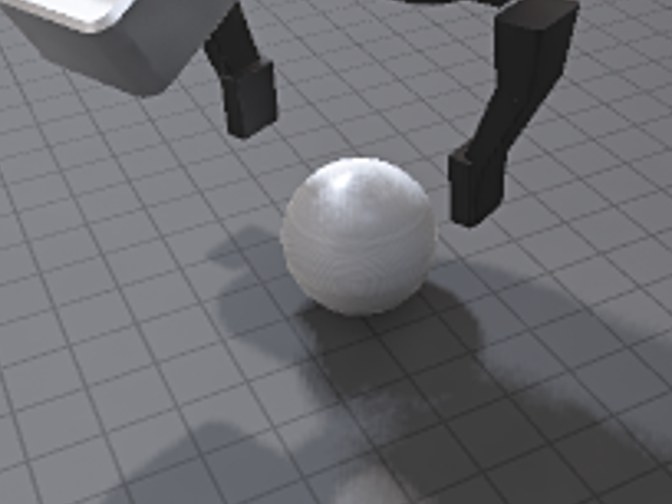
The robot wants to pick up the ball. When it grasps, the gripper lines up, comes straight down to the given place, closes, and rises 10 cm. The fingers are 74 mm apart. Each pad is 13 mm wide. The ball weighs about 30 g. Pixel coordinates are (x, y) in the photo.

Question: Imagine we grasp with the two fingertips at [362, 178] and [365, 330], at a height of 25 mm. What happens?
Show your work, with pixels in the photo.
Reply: Way in: clear.
The fingers overlap it by 21 mm from their tips.
Width at the pads: 45 mm
Once gripped, the pads press on it about 10° from head-on.
Weight: about 30 g
Center of mass: [360, 236], 1 mm horizontally from the middle of where it's gripped
The pads can hold that.
Answer: It's held firmly, and lifts cleanly.
